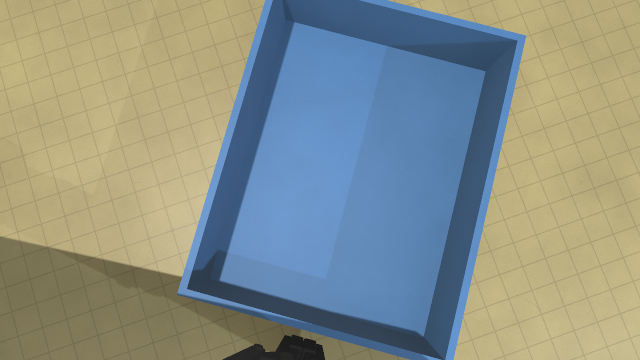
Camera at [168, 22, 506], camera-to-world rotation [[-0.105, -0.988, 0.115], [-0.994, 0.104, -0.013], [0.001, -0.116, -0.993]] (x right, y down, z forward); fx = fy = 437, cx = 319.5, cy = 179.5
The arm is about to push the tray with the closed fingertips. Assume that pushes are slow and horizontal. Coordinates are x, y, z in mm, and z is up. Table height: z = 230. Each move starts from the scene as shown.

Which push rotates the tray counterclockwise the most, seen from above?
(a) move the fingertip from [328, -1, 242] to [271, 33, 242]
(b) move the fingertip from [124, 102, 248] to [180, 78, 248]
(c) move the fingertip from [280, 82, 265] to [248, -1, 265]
(a)

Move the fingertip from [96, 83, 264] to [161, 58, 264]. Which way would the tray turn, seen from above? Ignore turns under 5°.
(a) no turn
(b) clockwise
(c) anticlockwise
b
